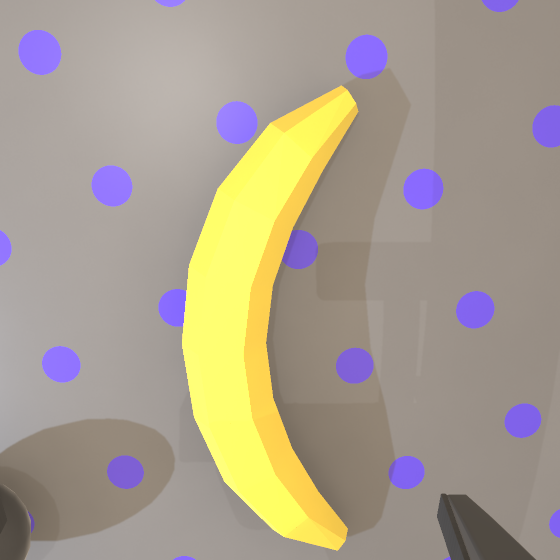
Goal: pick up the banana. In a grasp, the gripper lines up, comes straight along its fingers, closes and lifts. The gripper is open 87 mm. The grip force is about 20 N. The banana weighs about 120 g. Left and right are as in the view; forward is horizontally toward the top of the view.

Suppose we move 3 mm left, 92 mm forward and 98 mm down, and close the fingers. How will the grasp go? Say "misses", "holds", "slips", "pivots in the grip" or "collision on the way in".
misses

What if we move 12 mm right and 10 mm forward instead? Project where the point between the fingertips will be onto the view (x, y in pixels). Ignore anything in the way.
[282, 462]

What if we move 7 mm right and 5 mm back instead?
[258, 529]

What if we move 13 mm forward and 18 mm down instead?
[228, 407]

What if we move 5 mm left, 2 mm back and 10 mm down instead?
[204, 488]

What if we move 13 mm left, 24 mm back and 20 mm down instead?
[179, 545]

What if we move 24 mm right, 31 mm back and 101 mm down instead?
[308, 424]
